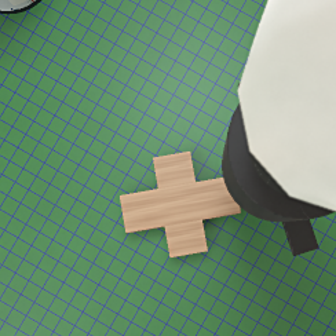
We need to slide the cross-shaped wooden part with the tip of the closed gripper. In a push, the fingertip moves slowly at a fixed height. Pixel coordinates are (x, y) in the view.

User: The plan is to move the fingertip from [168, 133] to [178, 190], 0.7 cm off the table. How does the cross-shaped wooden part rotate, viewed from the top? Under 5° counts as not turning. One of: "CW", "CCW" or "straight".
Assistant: straight
